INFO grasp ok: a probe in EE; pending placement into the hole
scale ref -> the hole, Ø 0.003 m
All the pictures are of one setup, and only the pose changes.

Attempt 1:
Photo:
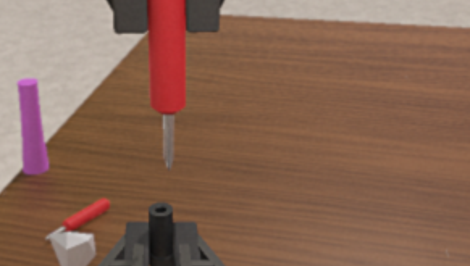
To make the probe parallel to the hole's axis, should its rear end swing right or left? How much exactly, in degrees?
0 degrees
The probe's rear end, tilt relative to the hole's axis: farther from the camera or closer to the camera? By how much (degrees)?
1 degree closer
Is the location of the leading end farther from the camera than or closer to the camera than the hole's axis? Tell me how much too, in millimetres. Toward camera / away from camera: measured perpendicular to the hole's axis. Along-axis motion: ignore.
1.3 mm farther
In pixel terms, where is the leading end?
(169, 170)
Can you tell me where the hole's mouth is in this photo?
(160, 209)
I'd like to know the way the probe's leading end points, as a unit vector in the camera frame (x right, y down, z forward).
[0.03, 0.93, 0.38]

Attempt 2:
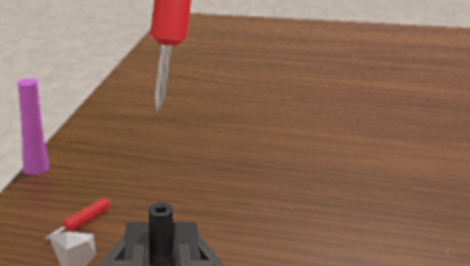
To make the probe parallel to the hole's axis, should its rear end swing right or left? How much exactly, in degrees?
9 degrees left
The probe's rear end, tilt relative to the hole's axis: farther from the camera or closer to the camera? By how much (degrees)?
9 degrees farther
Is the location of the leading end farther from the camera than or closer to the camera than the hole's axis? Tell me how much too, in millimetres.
1.4 mm closer
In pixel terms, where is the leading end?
(158, 111)
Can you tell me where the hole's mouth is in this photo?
(160, 209)
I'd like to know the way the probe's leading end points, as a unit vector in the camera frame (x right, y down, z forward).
[-0.12, 0.97, 0.22]

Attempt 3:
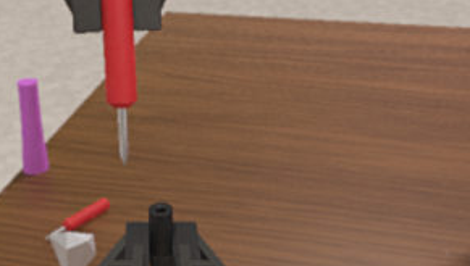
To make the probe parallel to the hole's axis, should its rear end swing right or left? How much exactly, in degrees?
0 degrees
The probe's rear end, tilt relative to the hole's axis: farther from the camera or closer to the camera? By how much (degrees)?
14 degrees farther
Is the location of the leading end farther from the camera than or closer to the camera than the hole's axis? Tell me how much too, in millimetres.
20.0 mm farther
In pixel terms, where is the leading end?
(124, 165)
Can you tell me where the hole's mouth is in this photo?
(160, 209)
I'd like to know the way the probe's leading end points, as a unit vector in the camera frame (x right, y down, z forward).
[0.04, 0.99, 0.12]

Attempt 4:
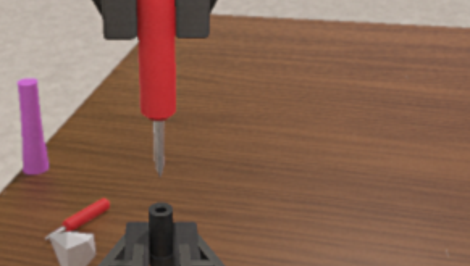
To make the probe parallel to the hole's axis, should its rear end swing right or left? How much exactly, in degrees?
0 degrees
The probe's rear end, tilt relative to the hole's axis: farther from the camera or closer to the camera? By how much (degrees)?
0 degrees
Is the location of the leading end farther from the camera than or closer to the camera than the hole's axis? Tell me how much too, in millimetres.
0.0 mm
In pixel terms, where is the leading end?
(159, 177)
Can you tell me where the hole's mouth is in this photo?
(160, 209)
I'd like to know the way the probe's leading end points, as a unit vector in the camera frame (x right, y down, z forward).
[0.03, 0.93, 0.36]

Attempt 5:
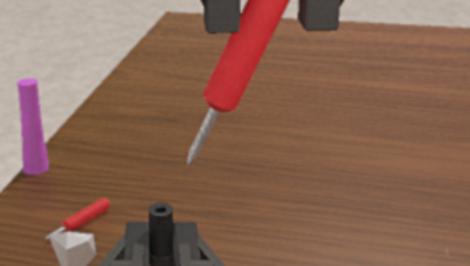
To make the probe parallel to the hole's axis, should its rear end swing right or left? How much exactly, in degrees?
24 degrees left
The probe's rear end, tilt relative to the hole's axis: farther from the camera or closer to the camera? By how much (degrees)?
3 degrees farther
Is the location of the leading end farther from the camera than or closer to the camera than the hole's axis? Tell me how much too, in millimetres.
3.3 mm closer
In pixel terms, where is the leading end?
(187, 165)
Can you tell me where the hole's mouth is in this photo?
(160, 209)
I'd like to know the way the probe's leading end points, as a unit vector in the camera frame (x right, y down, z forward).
[-0.38, 0.87, 0.30]
